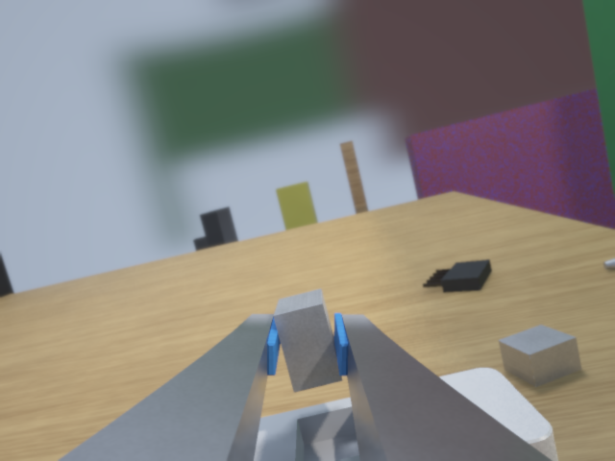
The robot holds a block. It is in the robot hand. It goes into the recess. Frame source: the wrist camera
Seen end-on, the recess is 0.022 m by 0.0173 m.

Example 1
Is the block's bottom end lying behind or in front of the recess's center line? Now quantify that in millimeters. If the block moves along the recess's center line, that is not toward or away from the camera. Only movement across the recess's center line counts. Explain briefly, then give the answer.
Leading end at (317, 373), recess at (328, 434)
Gap along the axis ≈ 12.7 mm
Pushed straight in, it lands at (328, 414)
Its miss has a component of 19.2 px away from the viewer
Scale that way ≈ 2.02 px/mm
Offset = 19.2 / 2.02 = 9.5 mm
=> Behind, 9.5 mm

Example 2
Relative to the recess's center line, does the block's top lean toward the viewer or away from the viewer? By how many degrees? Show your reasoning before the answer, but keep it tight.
If it were straight, the block would be seen about 66° from end-on
It's seen about 68° from end-on
Its top leans 68 - 66 = 2° away from the viewer, so its leading end points toward the viewer
=> Away, 2°

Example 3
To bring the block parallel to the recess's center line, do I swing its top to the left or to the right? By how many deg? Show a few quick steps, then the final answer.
Leading end at (317, 373)
20 mm back along its center line: (300, 305)
If it were straight, that would be at (300, 305)
The difference has a component of 0.6 px to the left
At about 3.63 px/mm, that's 0.6 / 3.63 = 0.2 mm
Its top leans asin(0.2 / 20) = 1° that way, so its leading end points to the right
=> Right, 1°

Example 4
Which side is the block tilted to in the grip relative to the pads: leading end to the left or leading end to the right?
Right

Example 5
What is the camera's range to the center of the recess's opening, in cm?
12.7 cm

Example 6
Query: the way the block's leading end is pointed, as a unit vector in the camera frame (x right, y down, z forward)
[0.25, 0.97, 0.07]

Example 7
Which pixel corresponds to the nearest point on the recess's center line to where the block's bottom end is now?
(316, 390)

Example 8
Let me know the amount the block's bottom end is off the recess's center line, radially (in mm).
9.6 mm
